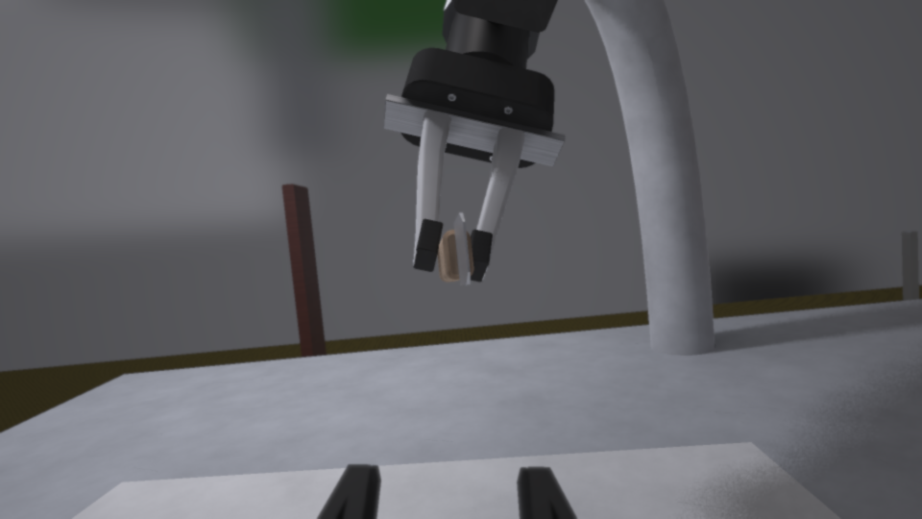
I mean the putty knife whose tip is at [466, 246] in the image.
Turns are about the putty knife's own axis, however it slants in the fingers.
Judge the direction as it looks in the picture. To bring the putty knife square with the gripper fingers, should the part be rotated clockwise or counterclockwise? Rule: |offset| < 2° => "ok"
clockwise
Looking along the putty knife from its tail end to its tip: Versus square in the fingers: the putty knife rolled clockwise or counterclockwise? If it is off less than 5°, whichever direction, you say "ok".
clockwise
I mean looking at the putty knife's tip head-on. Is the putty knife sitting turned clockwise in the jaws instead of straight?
no
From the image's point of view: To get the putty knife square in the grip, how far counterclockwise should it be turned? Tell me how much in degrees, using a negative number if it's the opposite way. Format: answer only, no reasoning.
-17
